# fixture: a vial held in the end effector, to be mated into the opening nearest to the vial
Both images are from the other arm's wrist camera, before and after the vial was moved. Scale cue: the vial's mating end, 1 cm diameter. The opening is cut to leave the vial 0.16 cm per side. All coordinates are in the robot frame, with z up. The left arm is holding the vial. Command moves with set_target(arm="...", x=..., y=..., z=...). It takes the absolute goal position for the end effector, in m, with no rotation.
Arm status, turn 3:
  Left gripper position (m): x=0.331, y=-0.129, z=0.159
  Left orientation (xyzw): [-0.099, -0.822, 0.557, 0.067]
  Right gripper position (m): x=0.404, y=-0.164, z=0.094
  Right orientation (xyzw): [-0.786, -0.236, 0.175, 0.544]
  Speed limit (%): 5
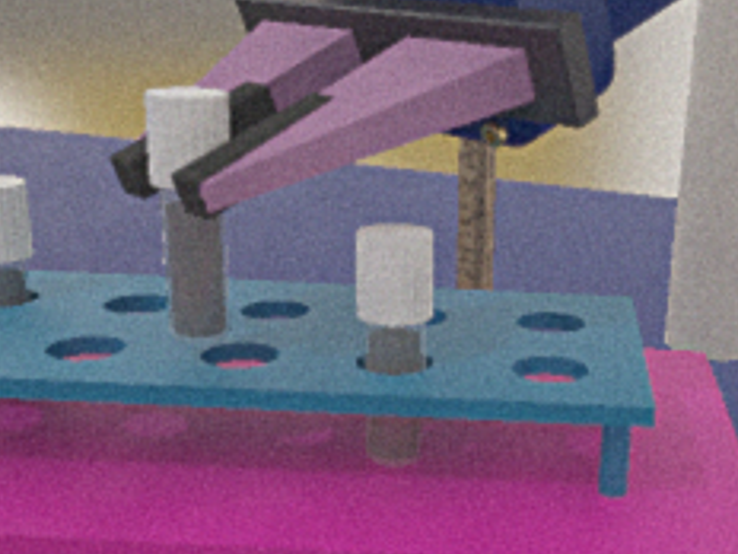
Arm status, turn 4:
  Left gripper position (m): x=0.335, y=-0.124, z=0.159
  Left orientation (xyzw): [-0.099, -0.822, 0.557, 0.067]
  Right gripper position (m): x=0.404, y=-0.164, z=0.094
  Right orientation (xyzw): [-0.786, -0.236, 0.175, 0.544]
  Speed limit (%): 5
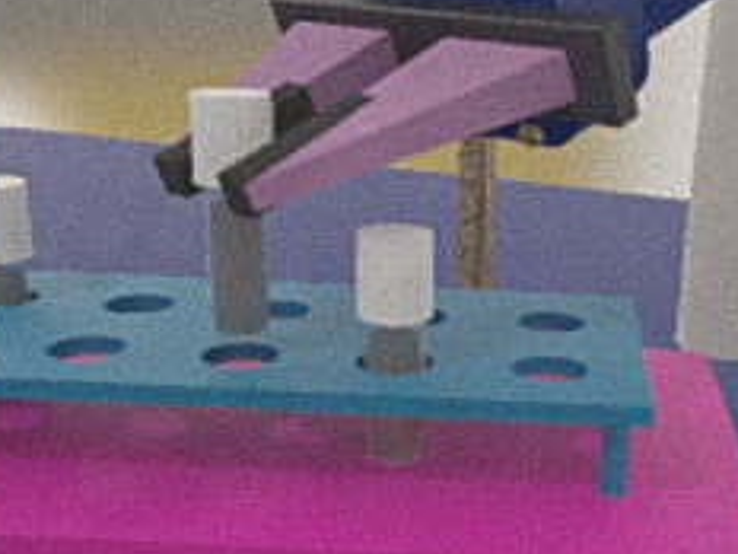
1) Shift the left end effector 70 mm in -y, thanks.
set_target(arm="left", x=0.335, y=-0.194, z=0.159)
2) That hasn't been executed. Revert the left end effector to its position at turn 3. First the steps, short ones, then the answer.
Now at x=0.335, y=-0.124, z=0.159
Move by x=-0.004, y=-0.005, z=0.000
x: 0.335 - 0.004 = 0.331
y: -0.124 - 0.005 = -0.129
z: 0.159 + 0.000 = 0.159
So: set_target(arm="left", x=0.331, y=-0.129, z=0.159)
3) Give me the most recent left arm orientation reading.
[-0.099, -0.822, 0.557, 0.067]
